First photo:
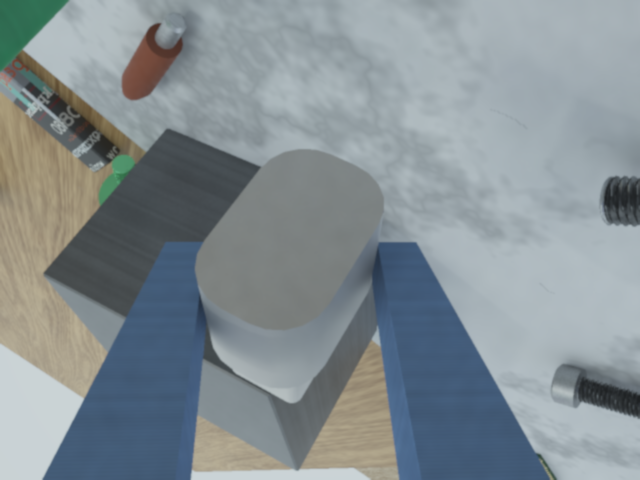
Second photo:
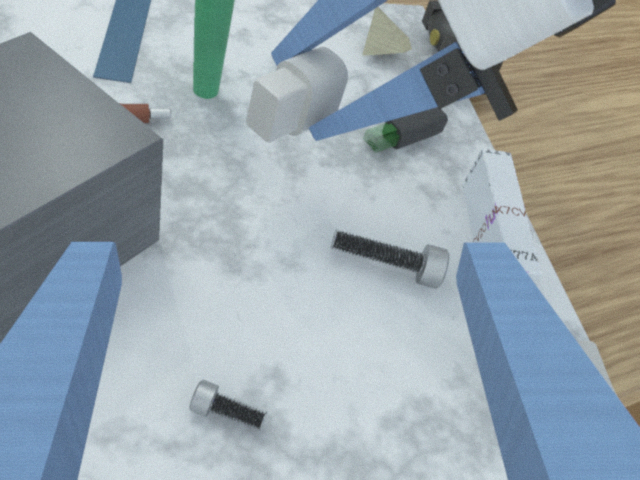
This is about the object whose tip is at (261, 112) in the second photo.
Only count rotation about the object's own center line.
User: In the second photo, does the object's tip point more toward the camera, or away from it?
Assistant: toward
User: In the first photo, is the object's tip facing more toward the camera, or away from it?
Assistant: away
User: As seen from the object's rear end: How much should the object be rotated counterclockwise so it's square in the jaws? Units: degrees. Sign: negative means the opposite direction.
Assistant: 31
